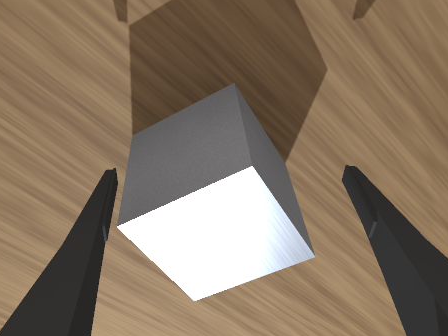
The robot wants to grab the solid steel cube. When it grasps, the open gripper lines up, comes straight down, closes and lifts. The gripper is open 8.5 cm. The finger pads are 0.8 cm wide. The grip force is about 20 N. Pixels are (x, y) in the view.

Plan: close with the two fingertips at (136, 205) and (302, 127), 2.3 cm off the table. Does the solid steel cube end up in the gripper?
Yes.
